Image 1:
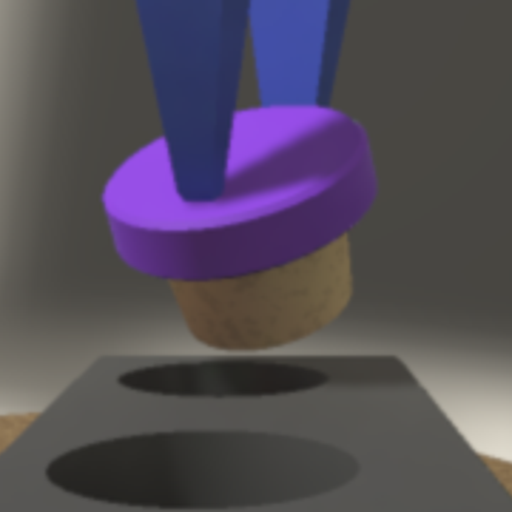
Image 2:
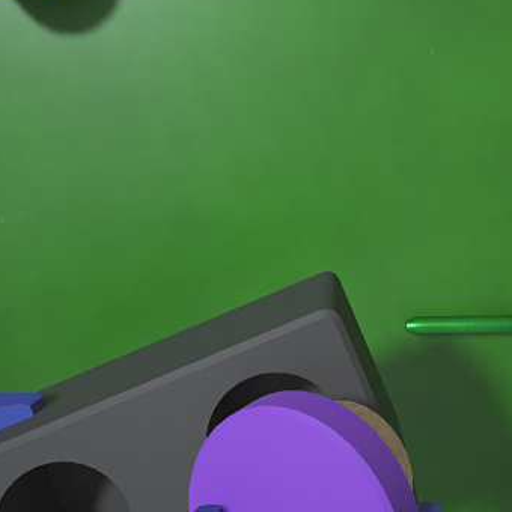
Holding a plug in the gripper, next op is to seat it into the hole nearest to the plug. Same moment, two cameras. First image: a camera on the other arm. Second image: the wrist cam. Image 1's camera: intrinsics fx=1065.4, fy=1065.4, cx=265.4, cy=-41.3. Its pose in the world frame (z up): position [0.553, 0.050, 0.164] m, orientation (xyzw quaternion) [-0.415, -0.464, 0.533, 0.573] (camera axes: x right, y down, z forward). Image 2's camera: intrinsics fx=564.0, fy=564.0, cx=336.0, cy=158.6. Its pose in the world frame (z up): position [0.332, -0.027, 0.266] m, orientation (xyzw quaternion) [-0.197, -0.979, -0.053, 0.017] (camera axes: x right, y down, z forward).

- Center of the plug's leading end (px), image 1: (269, 301)
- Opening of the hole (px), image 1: (223, 377)
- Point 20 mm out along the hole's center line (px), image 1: (224, 248)
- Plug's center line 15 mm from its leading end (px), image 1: (250, 224)
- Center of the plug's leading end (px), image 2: (349, 468)
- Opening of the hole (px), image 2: (276, 441)
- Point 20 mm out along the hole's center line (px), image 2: (266, 492)
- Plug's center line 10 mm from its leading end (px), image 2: (329, 490)
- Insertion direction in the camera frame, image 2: [-0.01, -0.02, 1.00]
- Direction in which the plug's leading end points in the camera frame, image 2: [0.45, 0.03, 0.89]
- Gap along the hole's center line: 10 mm
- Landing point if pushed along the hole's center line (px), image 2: (348, 444)
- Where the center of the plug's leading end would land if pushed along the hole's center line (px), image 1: (269, 362)

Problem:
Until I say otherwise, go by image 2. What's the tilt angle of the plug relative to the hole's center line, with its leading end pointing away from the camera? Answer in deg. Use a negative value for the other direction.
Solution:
1

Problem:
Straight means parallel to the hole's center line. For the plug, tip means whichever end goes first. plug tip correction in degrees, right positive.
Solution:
-27

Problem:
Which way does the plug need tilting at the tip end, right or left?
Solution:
Left
